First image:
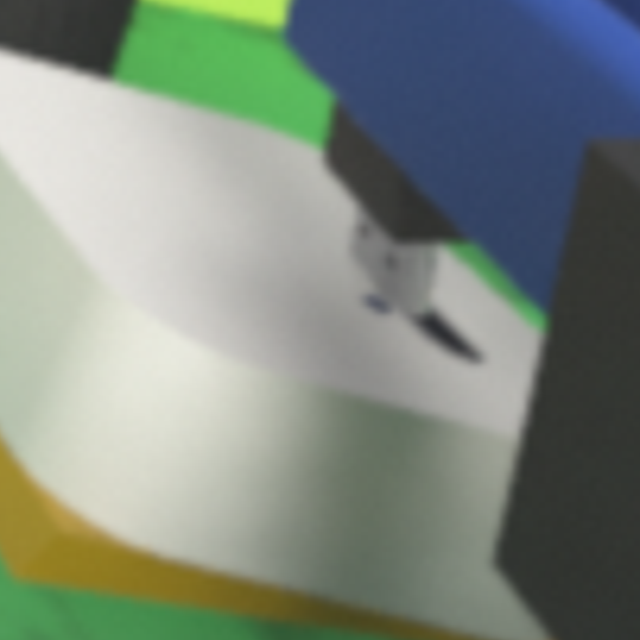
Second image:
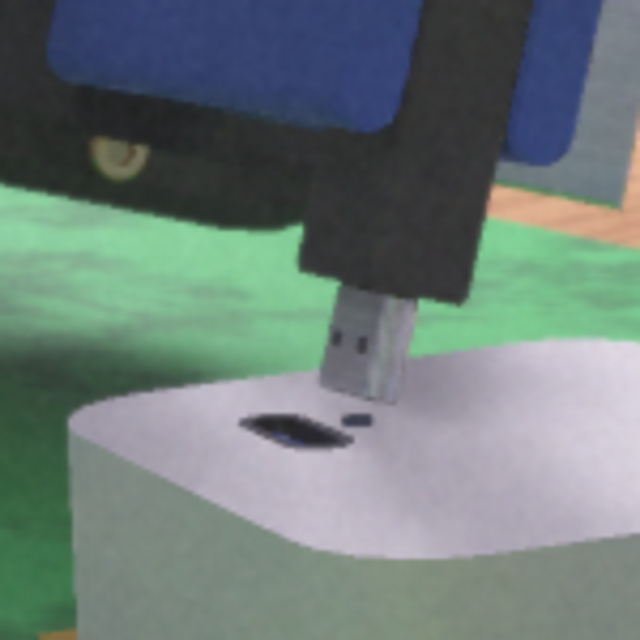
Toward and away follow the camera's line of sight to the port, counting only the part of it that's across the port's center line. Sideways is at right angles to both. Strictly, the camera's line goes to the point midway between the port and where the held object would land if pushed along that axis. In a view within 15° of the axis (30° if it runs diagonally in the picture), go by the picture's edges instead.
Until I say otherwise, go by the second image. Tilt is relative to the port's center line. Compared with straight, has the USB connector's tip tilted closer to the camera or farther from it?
Closer to the camera.
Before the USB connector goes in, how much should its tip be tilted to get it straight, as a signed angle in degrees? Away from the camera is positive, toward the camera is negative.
+11.4°
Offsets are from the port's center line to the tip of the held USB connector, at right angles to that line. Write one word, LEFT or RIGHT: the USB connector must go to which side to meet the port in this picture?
LEFT
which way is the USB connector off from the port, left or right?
right
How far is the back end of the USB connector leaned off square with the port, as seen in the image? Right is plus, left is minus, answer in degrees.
13.9°
